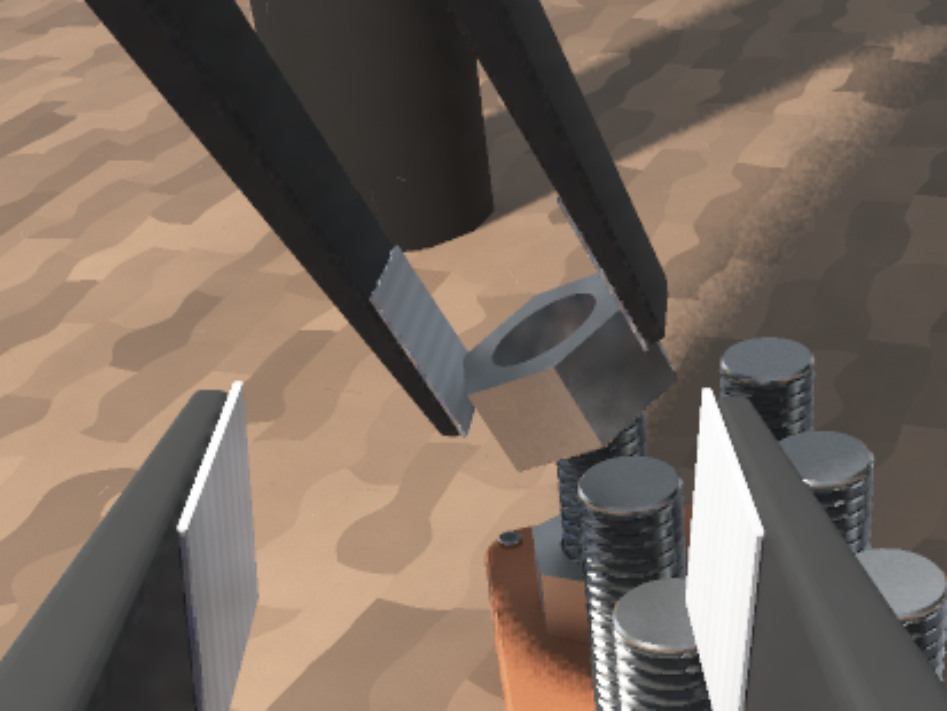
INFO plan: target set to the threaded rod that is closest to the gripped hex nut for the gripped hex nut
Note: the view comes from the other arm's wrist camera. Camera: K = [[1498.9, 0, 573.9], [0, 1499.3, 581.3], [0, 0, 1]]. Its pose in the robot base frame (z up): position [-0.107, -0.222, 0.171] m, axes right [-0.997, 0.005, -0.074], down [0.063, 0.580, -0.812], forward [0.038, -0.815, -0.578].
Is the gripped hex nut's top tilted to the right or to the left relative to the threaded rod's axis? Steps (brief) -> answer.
Leading end at (591, 406)
10 mm back along its center line: (556, 350)
If it were straight, that would be at (586, 343)
The difference has a component of 30.9 px to the left
At about 7.2 px/mm, that's 30.9 / 7.2 = 4.3 mm
Its top leans asin(4.3 / 10) = 25° that way, so its leading end points to the right
=> left
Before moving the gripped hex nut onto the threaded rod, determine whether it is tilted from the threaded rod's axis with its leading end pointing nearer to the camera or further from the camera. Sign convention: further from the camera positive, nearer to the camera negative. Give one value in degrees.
-3
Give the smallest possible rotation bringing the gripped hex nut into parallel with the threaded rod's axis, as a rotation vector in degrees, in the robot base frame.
[-3, -26, 0]
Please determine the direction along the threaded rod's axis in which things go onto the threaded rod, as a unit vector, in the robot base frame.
[0.00, 0.00, -1.00]
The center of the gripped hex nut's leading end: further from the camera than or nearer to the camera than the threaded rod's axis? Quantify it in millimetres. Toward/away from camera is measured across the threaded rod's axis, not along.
further, 0.9 mm
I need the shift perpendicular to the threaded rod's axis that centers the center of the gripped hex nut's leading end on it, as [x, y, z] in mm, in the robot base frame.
[-4.7, 0.8, 0.0]
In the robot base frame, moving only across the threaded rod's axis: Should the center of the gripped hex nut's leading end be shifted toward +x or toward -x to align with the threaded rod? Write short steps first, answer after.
Move to the right ≈ 4.7 mm, along [-1.00, -0.01, 0.00]
Move further from the camera ≈ -0.9 mm, along [0.01, -1.00, 0.00]
x: 4.7 × -1.0 + -0.9 × 0.01 = -4.7 mm
=> -x
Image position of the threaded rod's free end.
(629, 481)
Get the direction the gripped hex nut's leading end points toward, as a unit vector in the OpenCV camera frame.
[0.50, 0.73, 0.47]
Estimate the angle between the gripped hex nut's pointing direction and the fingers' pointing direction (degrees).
0°
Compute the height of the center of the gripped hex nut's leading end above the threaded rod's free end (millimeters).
12.3 mm
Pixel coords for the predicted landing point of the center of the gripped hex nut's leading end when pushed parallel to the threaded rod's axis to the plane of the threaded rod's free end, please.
(597, 480)
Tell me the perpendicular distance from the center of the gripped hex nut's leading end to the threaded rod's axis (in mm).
4.8 mm
